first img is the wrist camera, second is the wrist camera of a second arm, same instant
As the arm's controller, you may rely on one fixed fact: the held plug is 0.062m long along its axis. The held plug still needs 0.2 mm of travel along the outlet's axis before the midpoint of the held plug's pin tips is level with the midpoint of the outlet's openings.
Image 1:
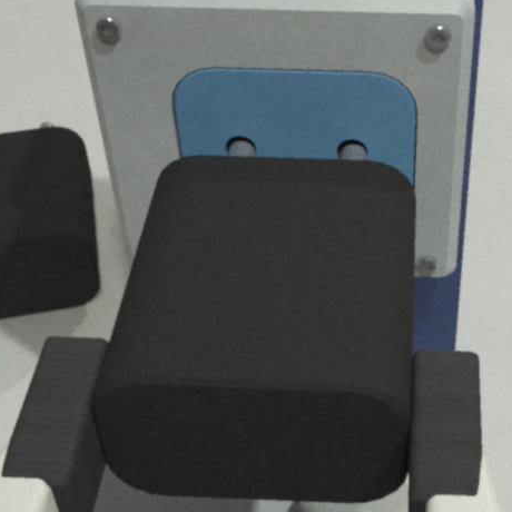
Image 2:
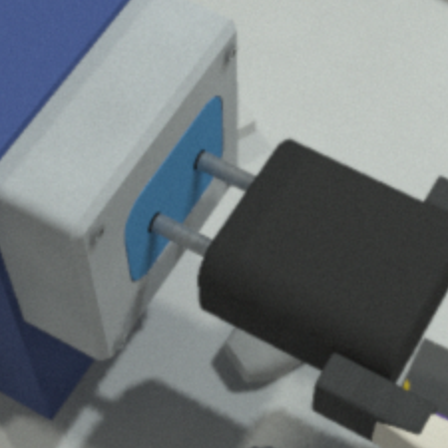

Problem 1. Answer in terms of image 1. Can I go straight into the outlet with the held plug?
Yes. It's lined up and straight, so slide it straight in.
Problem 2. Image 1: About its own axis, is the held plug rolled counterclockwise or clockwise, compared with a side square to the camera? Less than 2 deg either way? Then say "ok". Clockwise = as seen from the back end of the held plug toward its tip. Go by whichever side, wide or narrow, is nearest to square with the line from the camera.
counterclockwise
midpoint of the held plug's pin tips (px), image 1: (298, 151)
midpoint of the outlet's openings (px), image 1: (296, 149)
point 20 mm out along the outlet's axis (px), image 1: (284, 228)
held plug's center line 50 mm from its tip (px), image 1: (263, 376)
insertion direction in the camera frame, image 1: [0.05, -0.68, 0.73]
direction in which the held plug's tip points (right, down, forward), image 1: [0.05, -0.68, 0.73]
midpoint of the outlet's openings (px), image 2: (176, 190)
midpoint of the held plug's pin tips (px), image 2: (178, 190)
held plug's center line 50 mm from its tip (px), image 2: (379, 289)
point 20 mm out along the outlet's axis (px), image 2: (255, 229)
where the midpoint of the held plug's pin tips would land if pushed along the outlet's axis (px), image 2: (177, 190)
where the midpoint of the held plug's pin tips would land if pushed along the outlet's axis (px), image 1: (298, 150)
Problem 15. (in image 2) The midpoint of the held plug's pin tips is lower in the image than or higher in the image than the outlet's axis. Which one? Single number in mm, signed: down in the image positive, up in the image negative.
-0.2
